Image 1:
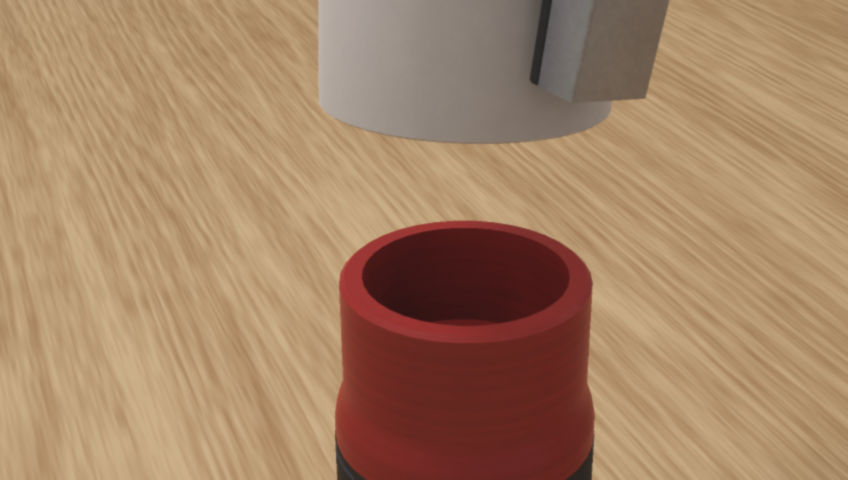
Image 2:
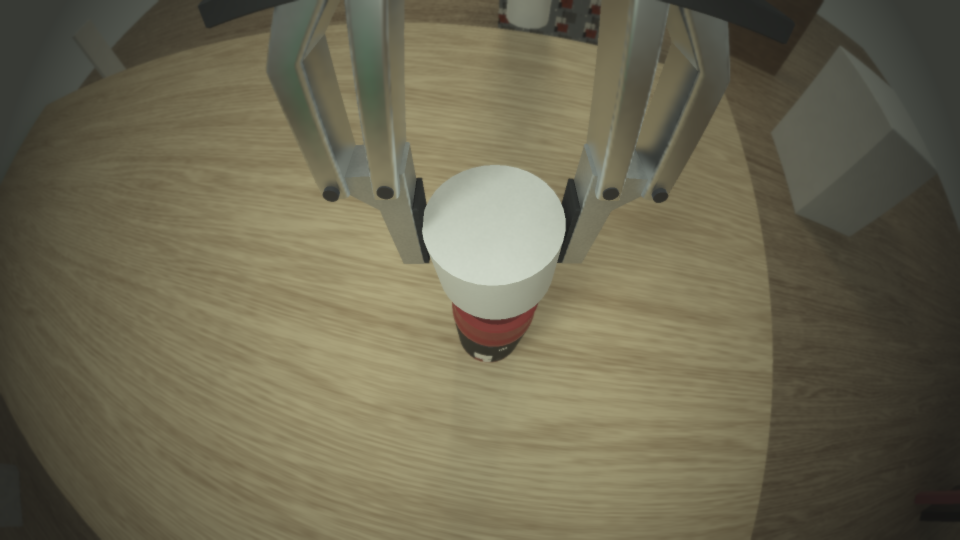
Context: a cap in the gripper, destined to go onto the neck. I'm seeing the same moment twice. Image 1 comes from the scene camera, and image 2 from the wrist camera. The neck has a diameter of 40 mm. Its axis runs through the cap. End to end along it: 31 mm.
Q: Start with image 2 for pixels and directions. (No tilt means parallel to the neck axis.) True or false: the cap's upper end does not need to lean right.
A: false
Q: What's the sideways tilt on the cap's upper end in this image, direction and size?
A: Left, 5°
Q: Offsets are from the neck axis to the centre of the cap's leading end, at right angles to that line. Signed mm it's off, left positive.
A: 1.6 mm
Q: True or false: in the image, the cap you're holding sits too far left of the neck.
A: True
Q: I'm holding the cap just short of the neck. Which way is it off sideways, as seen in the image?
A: Left.
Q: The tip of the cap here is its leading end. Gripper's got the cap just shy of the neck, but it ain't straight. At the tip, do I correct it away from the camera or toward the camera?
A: Away
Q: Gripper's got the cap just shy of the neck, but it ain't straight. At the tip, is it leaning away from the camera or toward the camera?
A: Toward
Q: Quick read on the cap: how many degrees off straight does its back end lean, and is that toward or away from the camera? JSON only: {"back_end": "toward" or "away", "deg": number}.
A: {"back_end": "away", "deg": 4}
